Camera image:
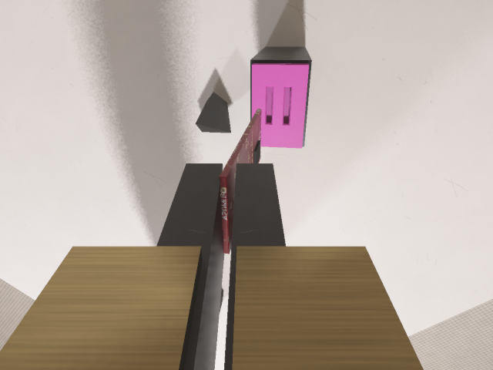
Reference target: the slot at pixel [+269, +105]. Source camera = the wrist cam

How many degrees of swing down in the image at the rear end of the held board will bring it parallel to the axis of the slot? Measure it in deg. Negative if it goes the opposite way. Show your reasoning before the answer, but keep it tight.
Leading end at (259, 134)
50 mm back along its center line: (235, 192)
If it were straight, that would be at (240, 195)
The difference has a component of 2.3 px up in the image
At about 3.33 px/mm, that's 2.3 / 3.33 = 0.7 mm
Its rear end leans asin(0.7 / 50) = 1° that way, so its leading end points down in the image
Answer: +1
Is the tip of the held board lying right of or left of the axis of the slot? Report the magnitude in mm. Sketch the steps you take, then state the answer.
Leading end at (259, 134), slot at (269, 105)
Gap along the axis ≈ 71.7 mm
Pushed straight in, it lands at (270, 96)
Its miss has a component of 1.0 px right
Scale that way ≈ 1.63 px/mm
Offset = 1.0 / 1.63 = 0.6 mm
Answer: right, 0.6 mm
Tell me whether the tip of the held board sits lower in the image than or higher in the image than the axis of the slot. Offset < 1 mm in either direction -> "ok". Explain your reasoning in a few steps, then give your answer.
Leading end at (259, 134), slot at (269, 105)
Gap along the axis ≈ 71.7 mm
Pushed straight in, it lands at (270, 96)
Its miss has a component of 9.1 px up in the image
Scale that way ≈ 1.65 px/mm
Offset = 9.1 / 1.65 = 5.5 mm
Answer: higher
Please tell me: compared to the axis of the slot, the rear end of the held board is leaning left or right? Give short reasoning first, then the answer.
Leading end at (259, 134)
50 mm back along its center line: (235, 192)
If it were straight, that would be at (240, 195)
The difference has a component of 5.4 px left
At about 3.78 px/mm, that's 5.4 / 3.78 = 1.4 mm
Its rear end leans asin(1.4 / 50) = 2° that way, so its leading end points right
Answer: left
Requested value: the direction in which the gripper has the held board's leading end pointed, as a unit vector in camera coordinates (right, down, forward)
[0.16, -0.45, 0.88]
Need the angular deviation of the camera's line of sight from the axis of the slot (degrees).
14 degrees
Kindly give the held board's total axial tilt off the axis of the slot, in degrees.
2 degrees
